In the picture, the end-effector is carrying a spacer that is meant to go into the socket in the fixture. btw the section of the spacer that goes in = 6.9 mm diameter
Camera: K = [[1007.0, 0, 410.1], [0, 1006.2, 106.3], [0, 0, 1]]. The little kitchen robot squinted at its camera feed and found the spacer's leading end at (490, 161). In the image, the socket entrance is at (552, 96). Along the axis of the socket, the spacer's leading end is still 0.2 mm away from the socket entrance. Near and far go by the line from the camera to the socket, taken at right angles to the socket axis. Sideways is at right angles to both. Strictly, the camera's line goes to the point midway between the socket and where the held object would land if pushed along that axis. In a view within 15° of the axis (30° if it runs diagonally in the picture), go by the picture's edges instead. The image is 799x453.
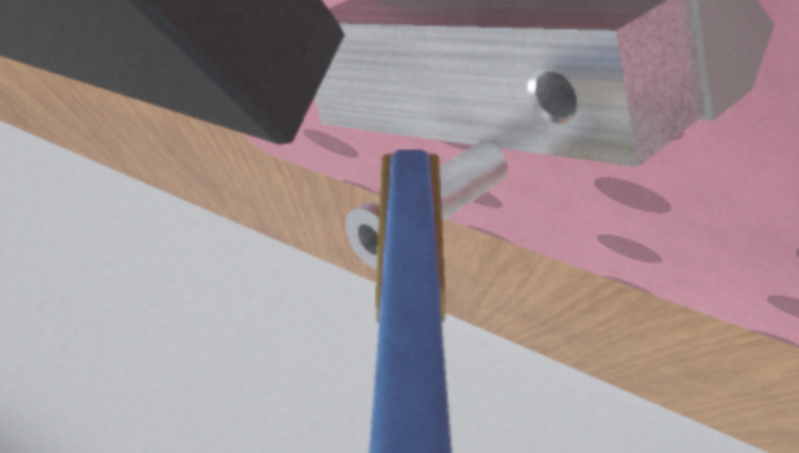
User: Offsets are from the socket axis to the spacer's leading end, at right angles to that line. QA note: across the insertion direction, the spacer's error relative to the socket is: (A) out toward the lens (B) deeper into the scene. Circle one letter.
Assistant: B
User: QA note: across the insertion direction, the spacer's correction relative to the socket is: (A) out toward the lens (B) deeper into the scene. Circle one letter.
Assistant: A
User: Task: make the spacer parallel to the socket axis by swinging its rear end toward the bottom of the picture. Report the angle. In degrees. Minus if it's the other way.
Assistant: 0
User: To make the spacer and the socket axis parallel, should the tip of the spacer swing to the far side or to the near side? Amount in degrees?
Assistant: 0°
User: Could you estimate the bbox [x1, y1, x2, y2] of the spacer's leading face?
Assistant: [472, 141, 507, 182]
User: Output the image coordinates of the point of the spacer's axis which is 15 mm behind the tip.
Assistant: (424, 204)
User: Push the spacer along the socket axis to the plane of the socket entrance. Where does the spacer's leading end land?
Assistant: (490, 161)
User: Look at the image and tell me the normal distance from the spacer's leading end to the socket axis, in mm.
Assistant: 18.4
